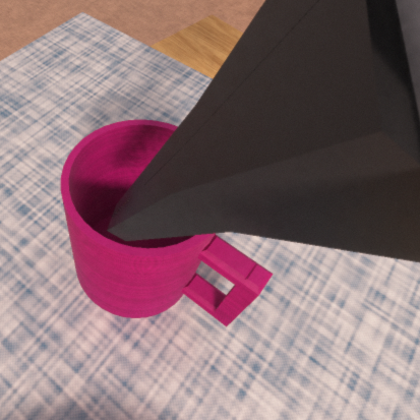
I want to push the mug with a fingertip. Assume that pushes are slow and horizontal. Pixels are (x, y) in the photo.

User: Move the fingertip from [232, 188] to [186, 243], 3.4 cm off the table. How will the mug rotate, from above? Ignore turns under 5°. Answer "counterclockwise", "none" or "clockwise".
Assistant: clockwise
